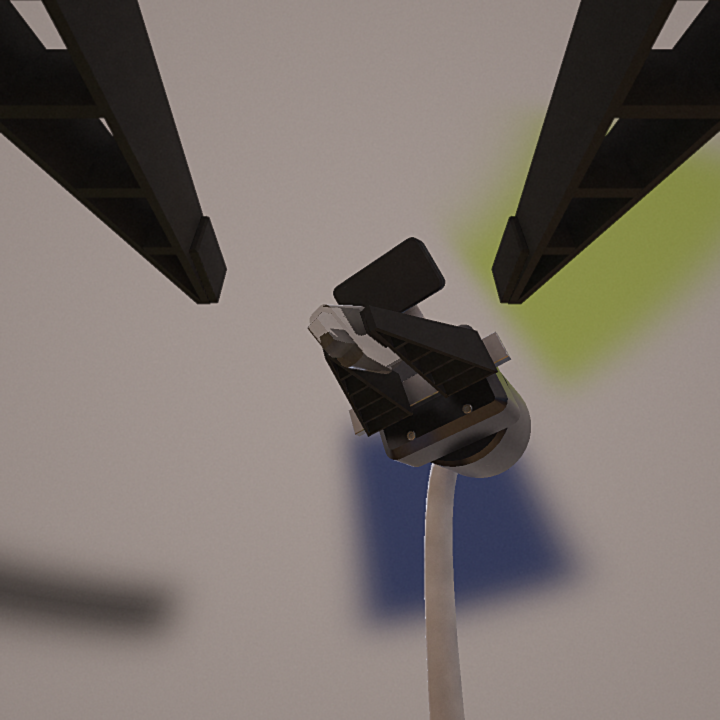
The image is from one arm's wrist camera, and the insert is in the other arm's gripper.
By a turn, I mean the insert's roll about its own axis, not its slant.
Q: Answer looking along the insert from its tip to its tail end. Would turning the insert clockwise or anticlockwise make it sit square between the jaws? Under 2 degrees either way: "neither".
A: clockwise
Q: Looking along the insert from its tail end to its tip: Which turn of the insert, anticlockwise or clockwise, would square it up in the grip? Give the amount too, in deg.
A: anticlockwise, 13 degrees
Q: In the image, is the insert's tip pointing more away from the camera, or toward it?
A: toward
